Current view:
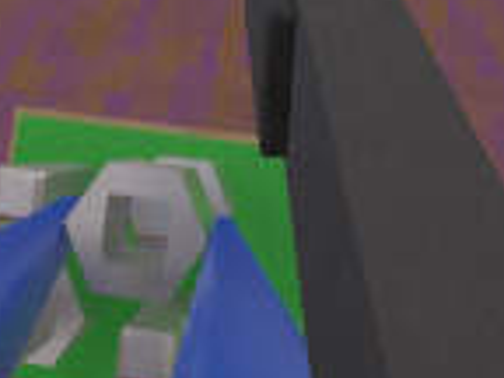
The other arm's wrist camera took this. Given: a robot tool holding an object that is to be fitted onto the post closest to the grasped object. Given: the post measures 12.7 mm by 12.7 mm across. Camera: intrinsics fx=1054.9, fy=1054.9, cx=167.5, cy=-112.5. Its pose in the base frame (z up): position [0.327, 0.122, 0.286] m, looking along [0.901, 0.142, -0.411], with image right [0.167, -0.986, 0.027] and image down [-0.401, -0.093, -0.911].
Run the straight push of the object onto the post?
Yes. It's lined up and straight, so slide it straight on.
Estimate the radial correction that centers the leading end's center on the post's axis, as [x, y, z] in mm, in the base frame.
[0.0, 0.1, 0.0]
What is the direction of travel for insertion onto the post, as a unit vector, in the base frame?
[0.80, 0.00, -0.61]
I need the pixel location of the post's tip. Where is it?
[161, 216]
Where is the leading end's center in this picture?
[158, 218]
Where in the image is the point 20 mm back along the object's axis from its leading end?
[145, 225]
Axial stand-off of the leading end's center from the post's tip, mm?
Hard to tell when looking along the axis: probably 0 to 21 mm. A look from the side would help.
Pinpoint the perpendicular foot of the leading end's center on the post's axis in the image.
[157, 218]
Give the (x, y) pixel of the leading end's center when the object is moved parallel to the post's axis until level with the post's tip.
[161, 216]
